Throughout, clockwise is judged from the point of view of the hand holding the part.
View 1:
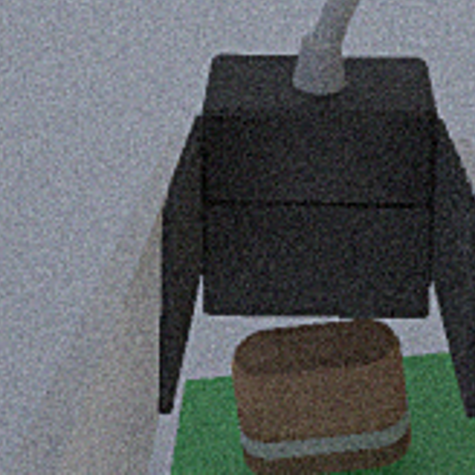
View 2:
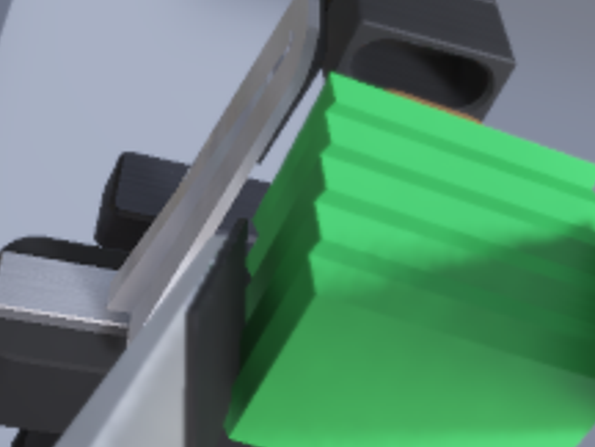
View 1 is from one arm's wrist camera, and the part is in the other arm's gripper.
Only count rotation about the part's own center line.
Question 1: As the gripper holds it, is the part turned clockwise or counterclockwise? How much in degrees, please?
23 degrees clockwise
